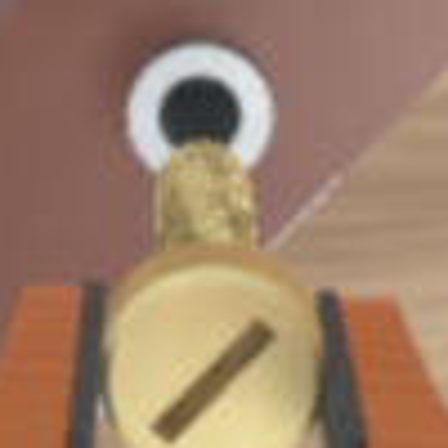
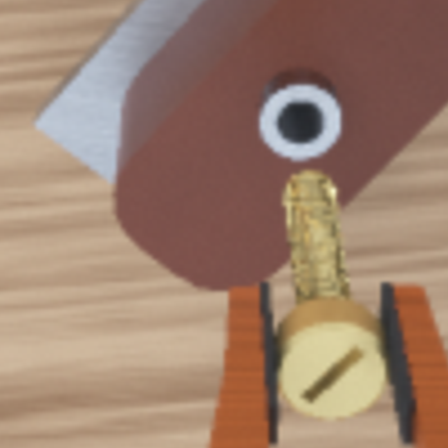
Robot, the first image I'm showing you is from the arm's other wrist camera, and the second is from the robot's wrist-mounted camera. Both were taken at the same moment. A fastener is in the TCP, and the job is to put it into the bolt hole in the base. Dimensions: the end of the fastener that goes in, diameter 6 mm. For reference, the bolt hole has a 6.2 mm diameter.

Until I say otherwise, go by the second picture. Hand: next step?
It's lined up and straight, so guide it straight in.
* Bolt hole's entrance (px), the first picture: [200, 116]
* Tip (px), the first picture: [203, 184]
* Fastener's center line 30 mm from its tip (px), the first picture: [210, 330]
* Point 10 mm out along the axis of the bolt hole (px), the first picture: [201, 150]
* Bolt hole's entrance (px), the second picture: [300, 122]
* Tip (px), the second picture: [309, 192]
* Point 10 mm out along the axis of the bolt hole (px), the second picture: [305, 157]
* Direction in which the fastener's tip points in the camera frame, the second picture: [0.01, -0.49, 0.87]
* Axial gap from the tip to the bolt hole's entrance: 18.9 mm
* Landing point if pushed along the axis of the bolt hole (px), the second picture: [300, 122]
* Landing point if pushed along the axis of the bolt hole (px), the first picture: [200, 115]
